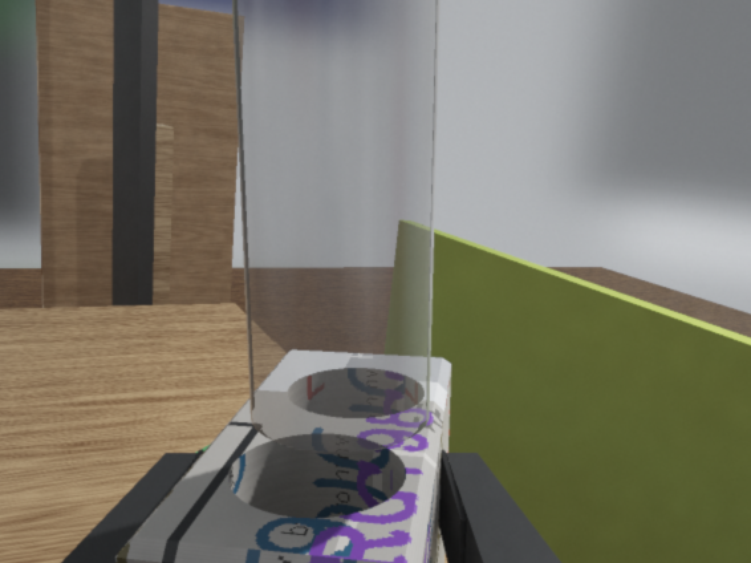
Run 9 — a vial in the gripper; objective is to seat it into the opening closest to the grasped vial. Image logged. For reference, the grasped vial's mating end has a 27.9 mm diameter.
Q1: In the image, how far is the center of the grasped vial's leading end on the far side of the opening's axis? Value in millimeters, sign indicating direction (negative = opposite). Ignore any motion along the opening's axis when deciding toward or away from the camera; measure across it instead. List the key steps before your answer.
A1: Tip at (340, 418), opening at (317, 470)
Gap along the axis ≈ 10.2 mm
Pushed straight in, it lands at (340, 477)
Its miss has a component of 6.9 px toward the camera
Scale that way ≈ 2.92 px/mm
Offset = 6.9 / 2.92 = 2.4 mm
Answer: -2.4
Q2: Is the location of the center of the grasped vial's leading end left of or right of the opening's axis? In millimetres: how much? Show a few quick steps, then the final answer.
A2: Tip at (340, 418), opening at (317, 470)
Gap along the axis ≈ 10.2 mm
Pushed straight in, it lands at (340, 477)
Its miss has a component of 22.9 px right
Scale that way ≈ 6.15 px/mm
Offset = 22.9 / 6.15 = 3.7 mm
Answer: right, 3.7 mm
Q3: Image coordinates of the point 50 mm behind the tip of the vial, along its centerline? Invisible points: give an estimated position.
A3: (337, 85)
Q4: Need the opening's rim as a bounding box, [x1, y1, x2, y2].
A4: [228, 433, 406, 518]
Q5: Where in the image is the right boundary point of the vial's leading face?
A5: (419, 417)
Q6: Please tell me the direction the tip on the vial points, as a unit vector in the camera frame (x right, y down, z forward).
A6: [0.01, 0.96, 0.27]
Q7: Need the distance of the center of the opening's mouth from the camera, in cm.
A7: 12.2 cm
